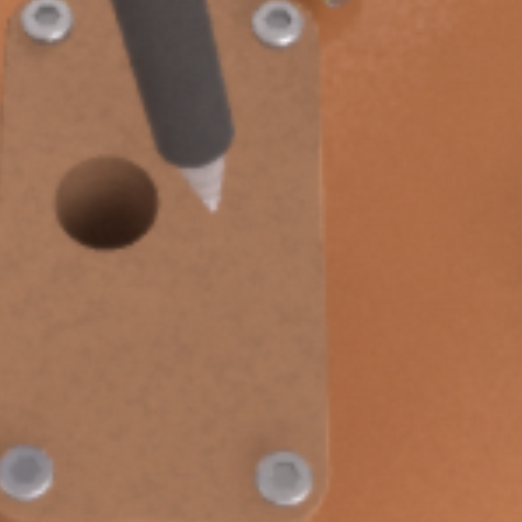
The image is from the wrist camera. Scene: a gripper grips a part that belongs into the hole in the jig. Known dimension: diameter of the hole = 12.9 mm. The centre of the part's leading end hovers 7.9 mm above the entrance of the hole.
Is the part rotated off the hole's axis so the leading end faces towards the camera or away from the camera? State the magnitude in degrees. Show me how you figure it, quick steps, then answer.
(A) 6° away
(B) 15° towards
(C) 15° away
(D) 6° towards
Leading end at [213, 207]
30 mm back along its center line: [170, 46]
If it were straight, that would be at [229, 70]
The difference has a component of 26.1 px away from the camera
At about 8.95 px/mm, that's 26.1 / 8.95 = 2.9 mm
Its back end leans asin(2.9 / 30) = 6° that way, so its leading end points towards the camera
So: D
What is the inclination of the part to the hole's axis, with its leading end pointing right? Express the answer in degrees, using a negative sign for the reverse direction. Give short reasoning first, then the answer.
Leading end at [213, 207]
30 mm back along its center line: [170, 46]
If it were straight, that would be at [229, 70]
The difference has a component of 59.5 px left
At about 10.31 px/mm, that's 59.5 / 10.31 = 5.8 mm
Its back end leans asin(5.8 / 30) = 11° that way, so its leading end points right
So: +11
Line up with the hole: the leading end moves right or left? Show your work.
Leading end at [213, 207], hole at [106, 202]
Gap along the axis ≈ 7.9 mm
Pushed straight in, it lands at [209, 236]
Its miss has a component of 104.5 px right
Scale that way ≈ 8.2 px/mm
Offset = 104.5 / 8.2 = 12.7 mm
So: left
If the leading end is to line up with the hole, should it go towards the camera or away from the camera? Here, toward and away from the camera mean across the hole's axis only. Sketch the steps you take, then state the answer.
Leading end at [213, 207], hole at [106, 202]
Gap along the axis ≈ 7.9 mm
Pushed straight in, it lands at [209, 236]
Its miss has a component of 30.1 px towards the camera
Scale that way ≈ 7.44 px/mm
Offset = 30.1 / 7.44 = 4.0 mm
So: away
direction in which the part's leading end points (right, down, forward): [0.20, 0.43, 0.88]
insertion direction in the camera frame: [0.01, 0.34, 0.94]
